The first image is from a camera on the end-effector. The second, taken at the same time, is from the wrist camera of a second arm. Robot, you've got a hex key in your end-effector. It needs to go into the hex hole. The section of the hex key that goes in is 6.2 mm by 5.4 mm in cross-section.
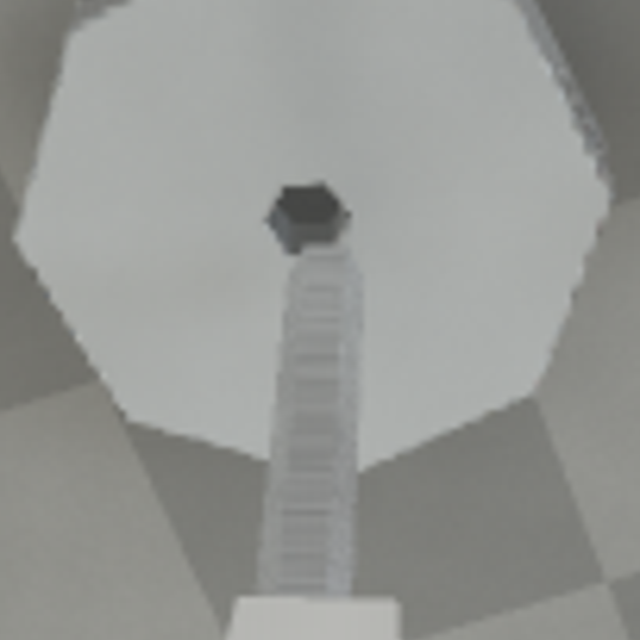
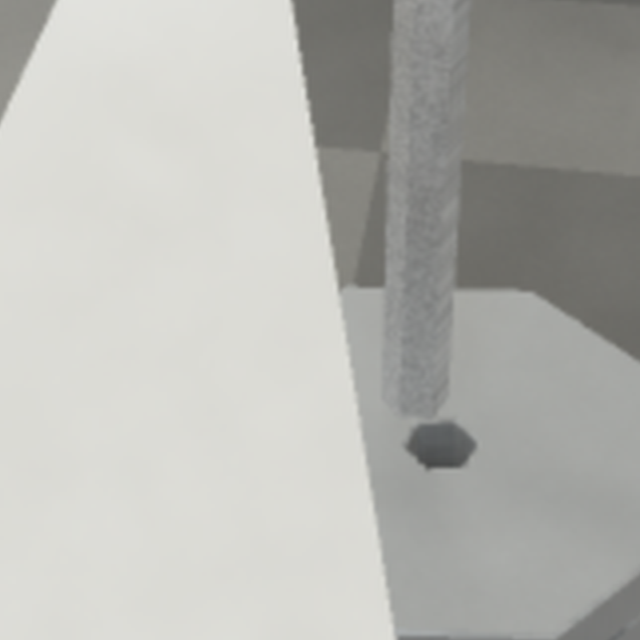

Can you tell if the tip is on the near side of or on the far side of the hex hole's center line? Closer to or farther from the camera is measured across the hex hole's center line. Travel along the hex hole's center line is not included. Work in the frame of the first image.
far side
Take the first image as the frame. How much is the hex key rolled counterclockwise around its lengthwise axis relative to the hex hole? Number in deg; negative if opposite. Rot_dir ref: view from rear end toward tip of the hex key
-6
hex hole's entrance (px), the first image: (307, 220)
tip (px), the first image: (326, 273)
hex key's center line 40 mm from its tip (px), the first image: (309, 510)
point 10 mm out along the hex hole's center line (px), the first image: (302, 269)
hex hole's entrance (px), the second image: (441, 442)
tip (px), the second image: (414, 400)
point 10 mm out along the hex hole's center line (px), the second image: (445, 364)
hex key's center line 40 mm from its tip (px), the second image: (430, 43)
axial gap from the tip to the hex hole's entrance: 6 mm
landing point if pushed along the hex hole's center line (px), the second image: (412, 445)
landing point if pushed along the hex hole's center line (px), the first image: (328, 245)
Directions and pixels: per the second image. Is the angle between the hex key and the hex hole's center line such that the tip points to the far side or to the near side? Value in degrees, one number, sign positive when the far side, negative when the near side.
0
